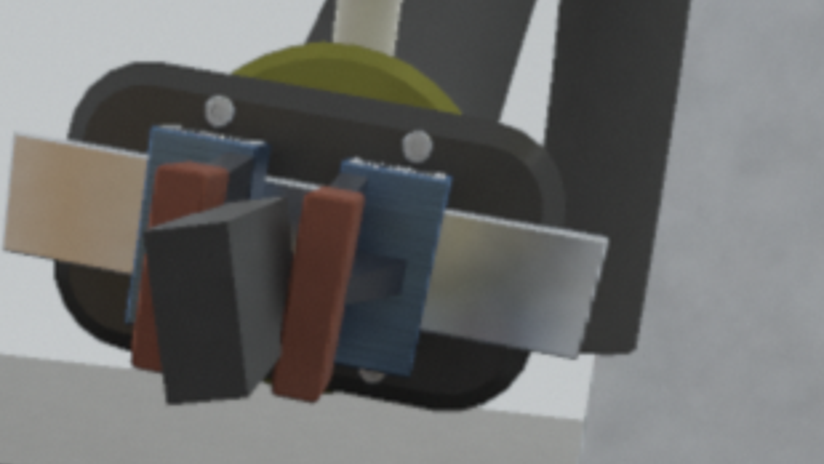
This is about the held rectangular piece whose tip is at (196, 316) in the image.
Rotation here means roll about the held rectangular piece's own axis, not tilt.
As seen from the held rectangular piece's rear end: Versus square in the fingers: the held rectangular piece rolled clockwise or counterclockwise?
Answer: clockwise
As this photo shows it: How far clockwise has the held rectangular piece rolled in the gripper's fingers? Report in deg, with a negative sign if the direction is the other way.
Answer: -16
